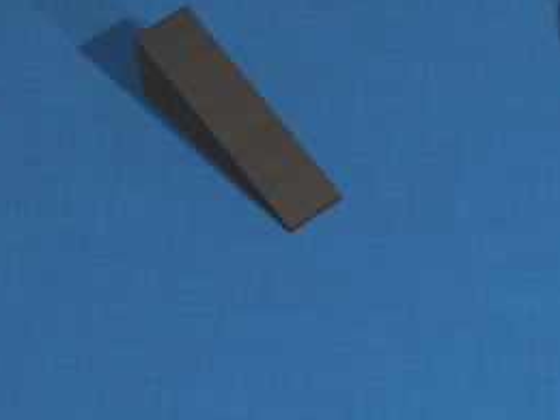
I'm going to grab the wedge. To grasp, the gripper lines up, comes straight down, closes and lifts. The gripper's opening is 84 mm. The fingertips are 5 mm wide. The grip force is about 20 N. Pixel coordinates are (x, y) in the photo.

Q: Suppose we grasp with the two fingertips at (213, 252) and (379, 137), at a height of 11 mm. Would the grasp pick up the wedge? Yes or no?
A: No
